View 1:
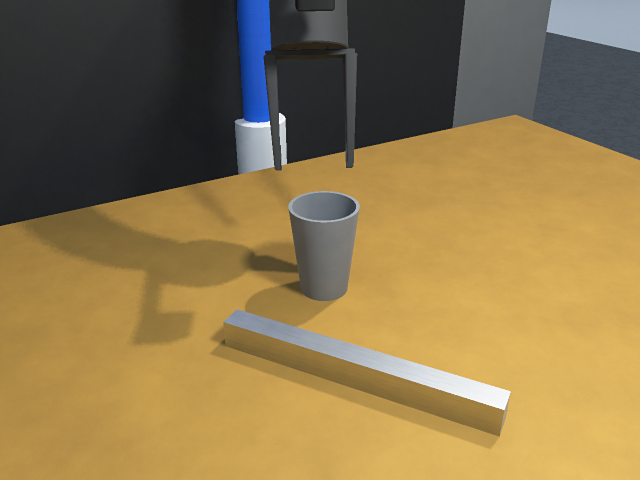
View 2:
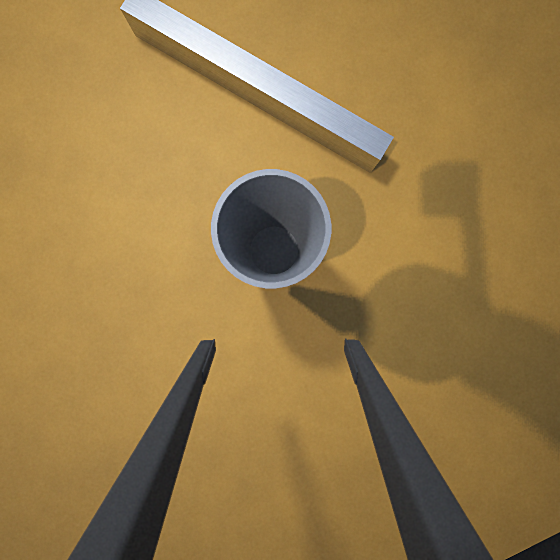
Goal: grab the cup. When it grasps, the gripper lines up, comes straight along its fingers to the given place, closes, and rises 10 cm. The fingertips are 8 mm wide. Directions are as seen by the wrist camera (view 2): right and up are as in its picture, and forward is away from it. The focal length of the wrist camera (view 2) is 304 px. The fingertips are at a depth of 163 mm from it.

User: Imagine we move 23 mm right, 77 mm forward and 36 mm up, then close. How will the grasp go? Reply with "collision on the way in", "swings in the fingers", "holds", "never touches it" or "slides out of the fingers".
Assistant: collision on the way in
